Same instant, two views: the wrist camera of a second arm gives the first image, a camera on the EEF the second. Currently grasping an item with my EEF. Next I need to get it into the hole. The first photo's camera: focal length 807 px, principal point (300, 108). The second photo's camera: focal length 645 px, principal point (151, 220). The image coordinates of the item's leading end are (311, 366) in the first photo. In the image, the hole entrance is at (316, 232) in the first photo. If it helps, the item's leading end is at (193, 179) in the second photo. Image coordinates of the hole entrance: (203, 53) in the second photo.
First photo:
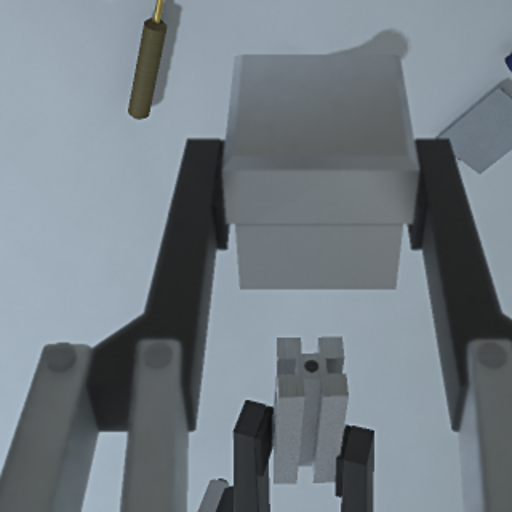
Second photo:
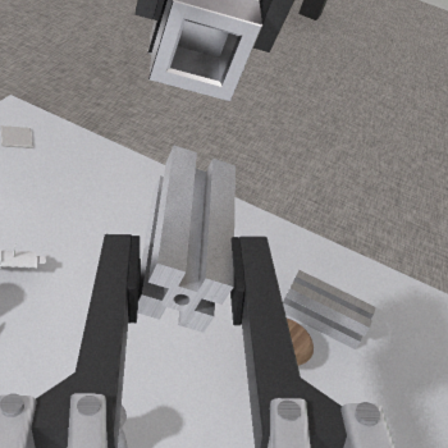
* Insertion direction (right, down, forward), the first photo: [0.00, -0.78, -0.63]
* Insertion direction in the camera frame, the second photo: [0.06, -0.69, 0.73]
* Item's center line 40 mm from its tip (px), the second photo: (184, 272)
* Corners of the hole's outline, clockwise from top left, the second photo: (185, 22), (238, 37), (220, 83), (169, 69)
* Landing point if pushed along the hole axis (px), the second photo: (195, 70)
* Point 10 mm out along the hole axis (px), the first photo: (316, 260)
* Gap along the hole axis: 65.9 mm
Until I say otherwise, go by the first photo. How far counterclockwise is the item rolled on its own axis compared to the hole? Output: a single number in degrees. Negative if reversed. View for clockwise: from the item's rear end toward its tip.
-3
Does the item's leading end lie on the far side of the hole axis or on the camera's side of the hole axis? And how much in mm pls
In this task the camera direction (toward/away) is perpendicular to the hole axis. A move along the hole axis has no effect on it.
Far side, 7.6 mm
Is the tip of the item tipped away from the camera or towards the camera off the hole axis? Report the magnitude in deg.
Away, 1 degree
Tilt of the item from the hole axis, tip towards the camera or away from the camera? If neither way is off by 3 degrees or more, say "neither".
neither
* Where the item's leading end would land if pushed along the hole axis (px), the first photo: (313, 209)
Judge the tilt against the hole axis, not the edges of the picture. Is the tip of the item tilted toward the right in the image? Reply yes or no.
yes
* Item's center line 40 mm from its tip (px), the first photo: (304, 438)
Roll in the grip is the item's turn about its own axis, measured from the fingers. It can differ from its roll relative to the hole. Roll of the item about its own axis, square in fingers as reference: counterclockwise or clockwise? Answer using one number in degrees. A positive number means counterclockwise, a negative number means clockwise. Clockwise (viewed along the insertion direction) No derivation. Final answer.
-19
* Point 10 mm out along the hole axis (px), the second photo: (203, 67)
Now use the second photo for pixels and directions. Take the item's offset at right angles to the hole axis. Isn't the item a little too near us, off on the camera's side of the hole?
No
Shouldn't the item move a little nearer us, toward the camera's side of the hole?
Yes
